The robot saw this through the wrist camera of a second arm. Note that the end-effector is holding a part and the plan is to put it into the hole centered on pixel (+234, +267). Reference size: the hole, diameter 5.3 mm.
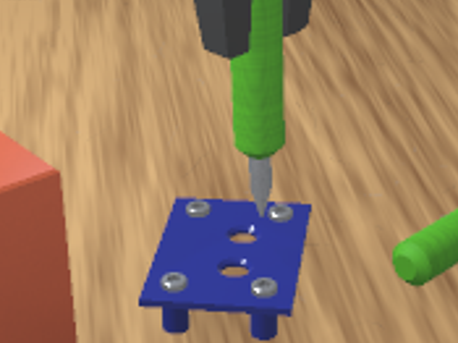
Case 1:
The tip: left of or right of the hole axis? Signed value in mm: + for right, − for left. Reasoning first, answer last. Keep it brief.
Tip at (261, 216), hole at (234, 267)
Gap along the axis ≈ 6.0 mm
Pushed straight in, it lands at (261, 244)
Its miss has a component of 27.4 px right
Scale that way ≈ 5.33 px/mm
Offset = 27.4 / 5.33 = 5.1 mm
=> 5.1
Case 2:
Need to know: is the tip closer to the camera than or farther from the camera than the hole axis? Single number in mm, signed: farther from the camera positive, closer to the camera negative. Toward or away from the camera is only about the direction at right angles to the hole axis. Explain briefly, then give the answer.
Tip at (261, 216), hole at (234, 267)
Gap along the axis ≈ 6.0 mm
Pushed straight in, it lands at (261, 244)
Its miss has a component of 22.6 px farther from the camera
Scale that way ≈ 2.74 px/mm
Offset = 22.6 / 2.74 = 8.2 mm
=> 8.2
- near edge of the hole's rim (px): (234, 274)
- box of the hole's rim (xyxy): [220, 259, 248, 274]
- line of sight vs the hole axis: 59°
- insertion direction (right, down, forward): [0.04, 0.83, 0.56]
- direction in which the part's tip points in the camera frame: [0.06, 0.84, 0.54]
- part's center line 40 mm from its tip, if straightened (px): (261, 11)
